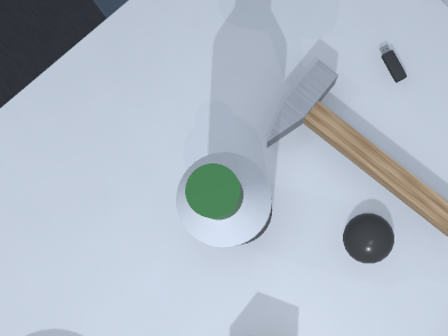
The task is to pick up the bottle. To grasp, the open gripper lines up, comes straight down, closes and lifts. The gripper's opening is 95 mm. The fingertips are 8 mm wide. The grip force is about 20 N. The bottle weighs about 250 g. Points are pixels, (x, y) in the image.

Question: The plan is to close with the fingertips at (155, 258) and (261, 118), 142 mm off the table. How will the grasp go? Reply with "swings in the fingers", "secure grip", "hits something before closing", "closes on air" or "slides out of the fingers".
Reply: secure grip
